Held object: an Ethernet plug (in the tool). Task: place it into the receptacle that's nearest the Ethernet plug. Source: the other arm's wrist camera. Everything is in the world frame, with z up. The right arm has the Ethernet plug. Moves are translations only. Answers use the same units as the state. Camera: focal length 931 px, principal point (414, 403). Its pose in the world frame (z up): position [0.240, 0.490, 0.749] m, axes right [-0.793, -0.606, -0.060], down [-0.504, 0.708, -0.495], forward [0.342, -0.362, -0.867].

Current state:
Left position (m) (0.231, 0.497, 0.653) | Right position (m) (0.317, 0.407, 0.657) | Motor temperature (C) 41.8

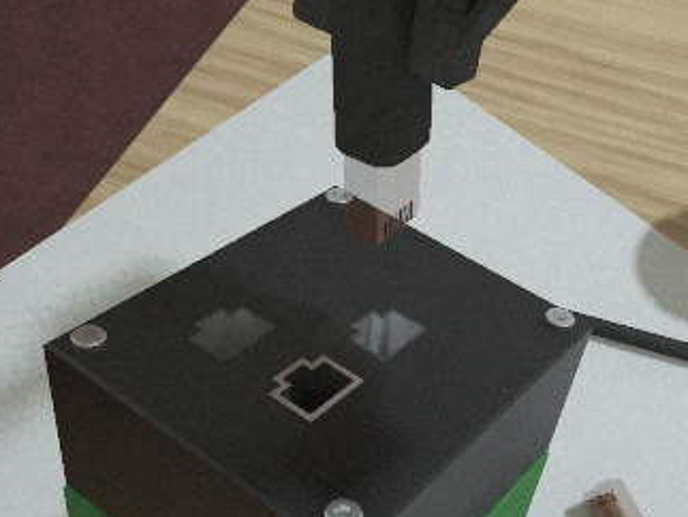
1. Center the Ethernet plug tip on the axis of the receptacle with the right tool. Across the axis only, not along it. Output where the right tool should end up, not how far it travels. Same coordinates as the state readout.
(0.315, 0.403, 0.655)
